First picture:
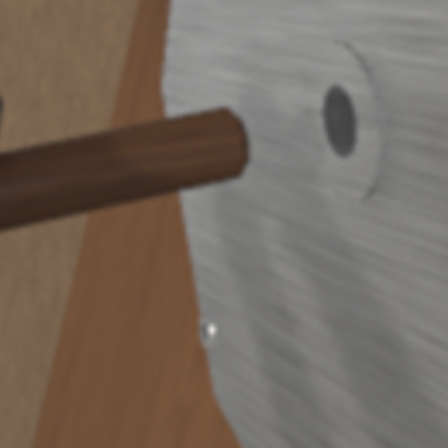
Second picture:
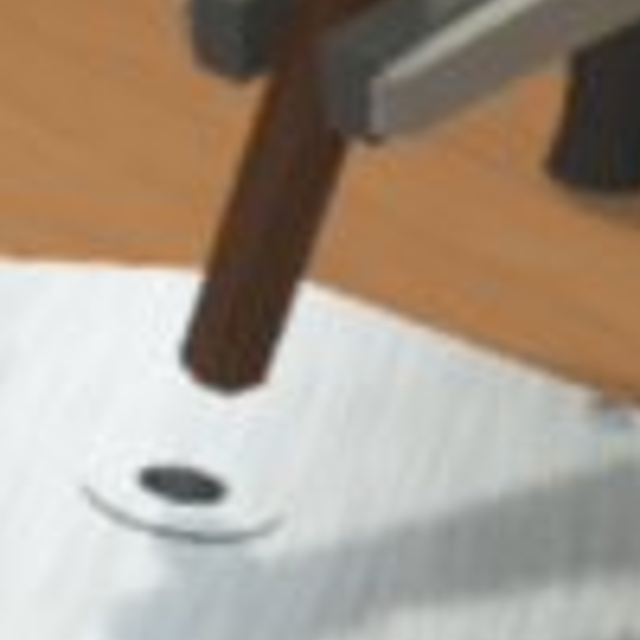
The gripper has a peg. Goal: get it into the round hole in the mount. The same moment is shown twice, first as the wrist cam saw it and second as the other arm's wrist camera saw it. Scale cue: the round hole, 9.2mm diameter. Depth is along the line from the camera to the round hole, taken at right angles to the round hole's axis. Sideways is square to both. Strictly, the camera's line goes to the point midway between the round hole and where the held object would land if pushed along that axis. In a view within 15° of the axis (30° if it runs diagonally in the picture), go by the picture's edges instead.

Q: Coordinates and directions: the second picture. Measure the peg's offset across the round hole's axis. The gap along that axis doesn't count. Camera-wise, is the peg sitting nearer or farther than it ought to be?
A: nearer
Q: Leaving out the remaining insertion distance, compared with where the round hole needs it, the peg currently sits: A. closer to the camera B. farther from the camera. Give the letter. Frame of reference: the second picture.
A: A
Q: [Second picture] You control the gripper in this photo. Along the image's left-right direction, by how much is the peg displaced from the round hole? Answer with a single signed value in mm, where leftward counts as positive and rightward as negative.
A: -1.3 mm
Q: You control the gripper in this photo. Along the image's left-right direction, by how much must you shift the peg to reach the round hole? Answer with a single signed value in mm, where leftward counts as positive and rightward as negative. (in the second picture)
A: +1.3 mm
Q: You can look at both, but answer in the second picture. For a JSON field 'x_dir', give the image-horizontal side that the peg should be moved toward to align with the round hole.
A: left
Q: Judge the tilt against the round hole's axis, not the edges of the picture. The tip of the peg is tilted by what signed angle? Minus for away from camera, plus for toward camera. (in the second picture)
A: -5°
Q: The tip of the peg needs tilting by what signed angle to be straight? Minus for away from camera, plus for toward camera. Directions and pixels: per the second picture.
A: +5°
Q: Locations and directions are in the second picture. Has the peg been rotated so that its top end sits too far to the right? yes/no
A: yes
